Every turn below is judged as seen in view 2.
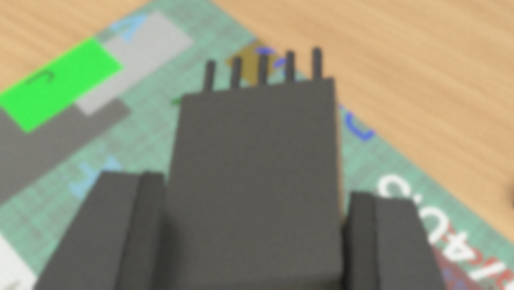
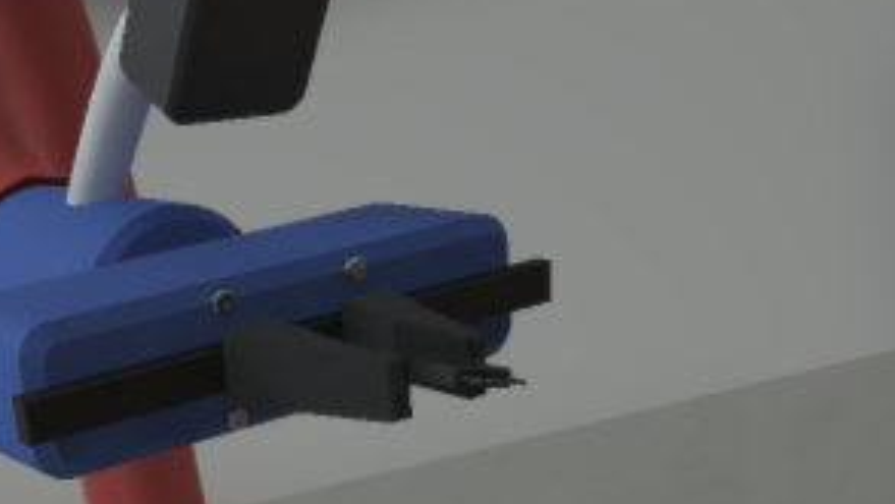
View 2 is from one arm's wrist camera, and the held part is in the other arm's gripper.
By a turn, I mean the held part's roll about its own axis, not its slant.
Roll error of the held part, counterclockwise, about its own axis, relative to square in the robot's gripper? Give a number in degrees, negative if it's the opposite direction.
-14
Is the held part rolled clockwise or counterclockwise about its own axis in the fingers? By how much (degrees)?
Clockwise, 14°
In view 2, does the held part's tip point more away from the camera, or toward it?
Toward
